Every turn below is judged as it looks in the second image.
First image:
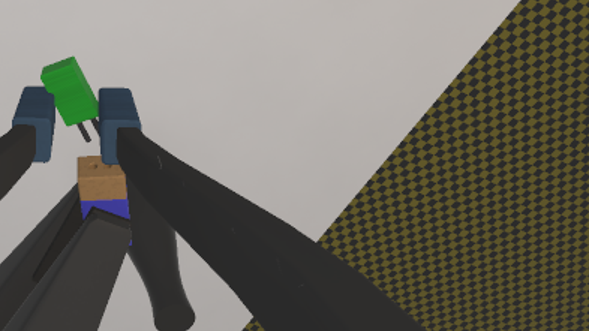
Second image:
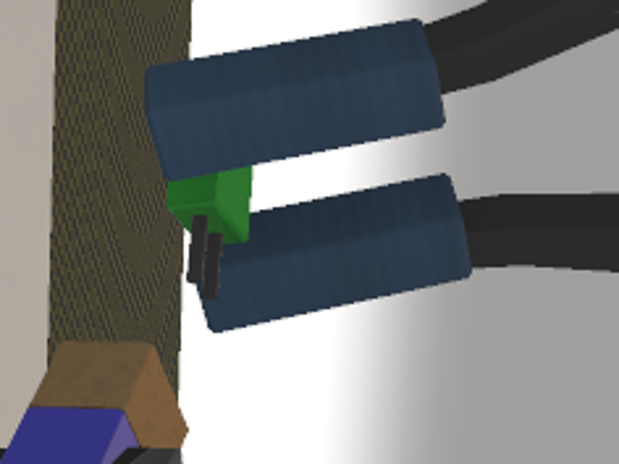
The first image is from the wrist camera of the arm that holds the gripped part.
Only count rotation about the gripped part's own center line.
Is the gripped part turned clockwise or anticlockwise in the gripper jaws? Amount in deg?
anticlockwise, 5°
